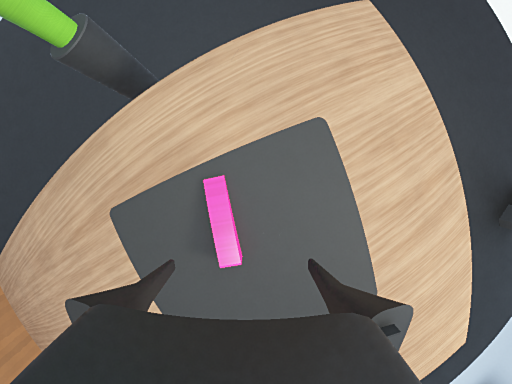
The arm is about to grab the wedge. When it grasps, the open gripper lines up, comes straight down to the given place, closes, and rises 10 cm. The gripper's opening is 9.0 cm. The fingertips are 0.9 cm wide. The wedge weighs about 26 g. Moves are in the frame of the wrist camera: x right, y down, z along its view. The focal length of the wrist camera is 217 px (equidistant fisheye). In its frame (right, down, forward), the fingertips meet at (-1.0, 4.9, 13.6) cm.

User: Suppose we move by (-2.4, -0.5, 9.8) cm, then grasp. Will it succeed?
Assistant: Yes

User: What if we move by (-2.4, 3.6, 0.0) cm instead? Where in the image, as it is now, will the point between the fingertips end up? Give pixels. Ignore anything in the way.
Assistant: (207, 311)

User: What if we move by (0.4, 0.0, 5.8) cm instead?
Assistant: (248, 245)

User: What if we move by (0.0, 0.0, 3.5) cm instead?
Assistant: (243, 252)

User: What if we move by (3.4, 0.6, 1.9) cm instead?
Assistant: (288, 265)
